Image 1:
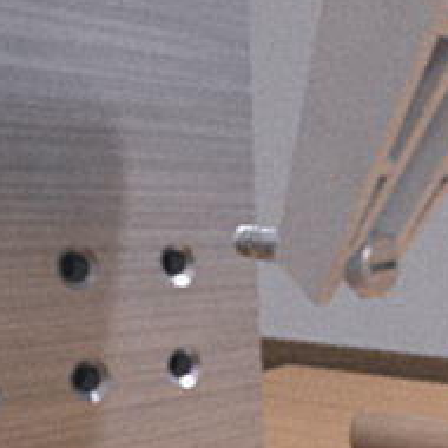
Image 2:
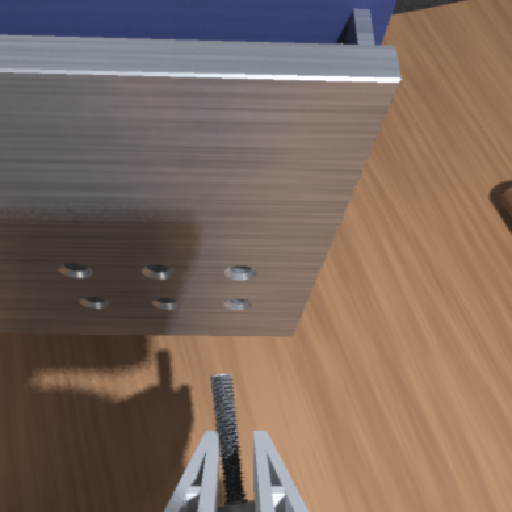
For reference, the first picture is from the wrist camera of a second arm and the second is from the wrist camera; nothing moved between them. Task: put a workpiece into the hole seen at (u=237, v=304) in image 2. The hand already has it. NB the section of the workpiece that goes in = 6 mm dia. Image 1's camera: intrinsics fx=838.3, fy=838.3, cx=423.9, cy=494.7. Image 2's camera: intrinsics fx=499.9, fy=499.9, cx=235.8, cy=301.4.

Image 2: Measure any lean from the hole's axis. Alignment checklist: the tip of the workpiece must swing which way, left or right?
right
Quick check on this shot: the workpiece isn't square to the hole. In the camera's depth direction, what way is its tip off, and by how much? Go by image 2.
Toward the camera, 4°
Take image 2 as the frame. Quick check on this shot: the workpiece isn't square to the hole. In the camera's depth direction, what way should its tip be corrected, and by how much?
Away from the camera, 4°
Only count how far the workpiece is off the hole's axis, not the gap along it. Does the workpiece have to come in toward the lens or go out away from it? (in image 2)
out
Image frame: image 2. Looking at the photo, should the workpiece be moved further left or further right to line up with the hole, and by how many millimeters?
Further right, 4.7 mm
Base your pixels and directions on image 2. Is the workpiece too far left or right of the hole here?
left
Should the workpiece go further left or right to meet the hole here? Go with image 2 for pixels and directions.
right
